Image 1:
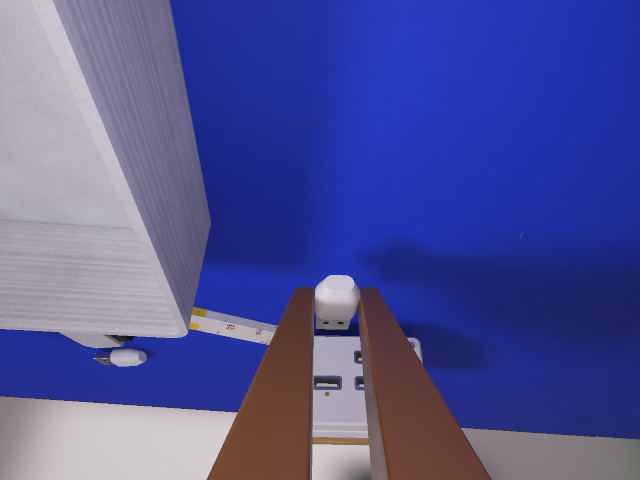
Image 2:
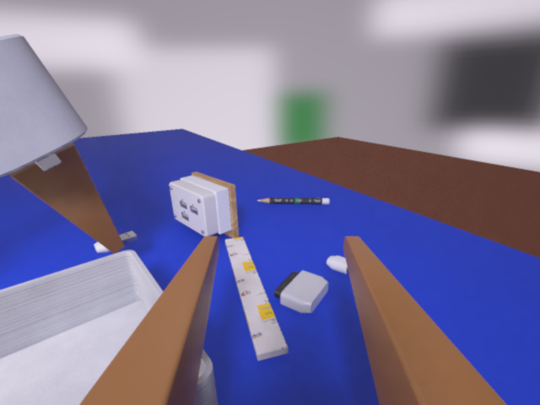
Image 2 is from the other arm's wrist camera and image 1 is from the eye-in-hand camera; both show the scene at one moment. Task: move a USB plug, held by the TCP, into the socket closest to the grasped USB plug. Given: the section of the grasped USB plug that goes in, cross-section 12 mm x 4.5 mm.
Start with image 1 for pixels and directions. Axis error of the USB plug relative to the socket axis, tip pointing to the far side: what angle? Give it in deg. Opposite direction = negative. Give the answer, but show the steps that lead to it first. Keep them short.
If it were straight, the USB plug would be seen about 24° from end-on
It's seen about 26° from end-on
Its tail end leans 26 - 24 = 2° to the far side, so its tip points to the near side
=> -2
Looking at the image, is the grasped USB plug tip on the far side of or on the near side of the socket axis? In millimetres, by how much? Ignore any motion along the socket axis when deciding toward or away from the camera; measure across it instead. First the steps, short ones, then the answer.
Image 1: tip at (331, 324), socket at (327, 382)
Image 2: tip at (135, 235), socket at (193, 210)
Let g be the gap along the axis, d the offset away from image 1's camera, and s the offset to the right in image 1
s ≈ 0.7 mm
In image 1 it looks 20.8 mm out along the axis: 0.28 g + 0.96 d - 0.01 s = 20.8
In image 2 it looks 51.8 mm out along the axis: 0.9 g + 0.2 d + 0.38 s = 51.8
Solving: g = 56.1 mm, d = 5.3 mm
=> Far side, 5.3 mm
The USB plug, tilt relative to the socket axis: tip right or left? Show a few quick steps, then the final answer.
Tip at (331, 324)
20 mm back along its center line: (336, 298)
If it were straight, that would be at (333, 299)
The difference has a component of 3.3 px right
At about 3.0 px/mm, that's 3.3 / 3.0 = 1.1 mm
Its tail end leans asin(1.1 / 20) = 3° that way, so its tip points left
=> Left
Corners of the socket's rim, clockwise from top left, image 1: (314, 377), (339, 377), (340, 388), (313, 387)
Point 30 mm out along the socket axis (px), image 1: (328, 361)
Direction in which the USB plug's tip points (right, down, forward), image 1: [-0.06, 0.60, 0.80]
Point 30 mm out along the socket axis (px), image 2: (164, 219)
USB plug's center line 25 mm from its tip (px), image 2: (102, 246)
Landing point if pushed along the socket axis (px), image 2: (194, 215)
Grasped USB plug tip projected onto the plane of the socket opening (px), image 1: (329, 371)
